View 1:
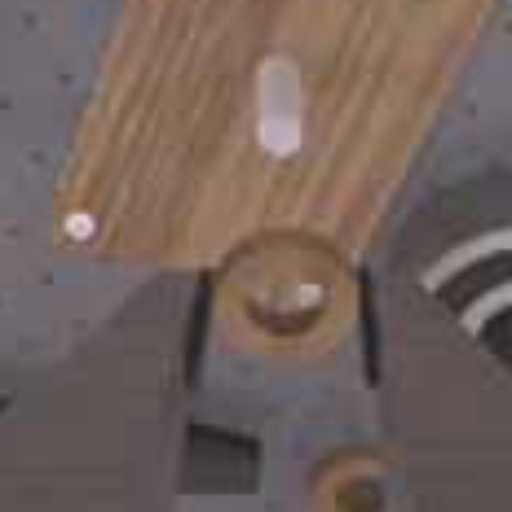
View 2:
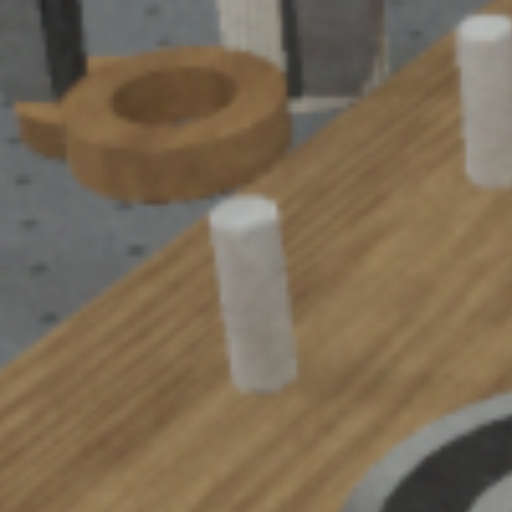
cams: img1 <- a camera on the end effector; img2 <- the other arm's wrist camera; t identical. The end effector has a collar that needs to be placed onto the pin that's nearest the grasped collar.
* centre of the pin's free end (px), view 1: (281, 136)
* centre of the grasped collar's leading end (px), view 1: (285, 283)
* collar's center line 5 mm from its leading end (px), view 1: (285, 304)
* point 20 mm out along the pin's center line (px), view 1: (284, 212)
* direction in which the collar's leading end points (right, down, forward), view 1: [-0.03, -0.58, 0.81]
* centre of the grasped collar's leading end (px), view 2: (181, 149)
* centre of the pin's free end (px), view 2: (243, 210)
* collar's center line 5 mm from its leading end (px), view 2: (174, 98)
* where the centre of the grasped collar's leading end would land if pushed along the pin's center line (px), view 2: (202, 294)
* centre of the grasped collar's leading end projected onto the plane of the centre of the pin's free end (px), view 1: (282, 224)
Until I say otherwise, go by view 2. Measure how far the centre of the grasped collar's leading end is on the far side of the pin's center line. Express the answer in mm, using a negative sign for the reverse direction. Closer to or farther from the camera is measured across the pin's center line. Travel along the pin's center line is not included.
-14
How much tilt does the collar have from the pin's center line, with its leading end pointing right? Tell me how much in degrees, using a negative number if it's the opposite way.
+0.4
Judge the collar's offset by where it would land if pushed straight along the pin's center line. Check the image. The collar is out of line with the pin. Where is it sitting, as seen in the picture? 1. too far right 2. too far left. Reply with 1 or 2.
2
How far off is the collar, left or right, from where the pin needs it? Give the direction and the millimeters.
5 mm left
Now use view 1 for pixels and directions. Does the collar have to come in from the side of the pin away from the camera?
Yes
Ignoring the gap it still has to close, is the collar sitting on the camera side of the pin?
No
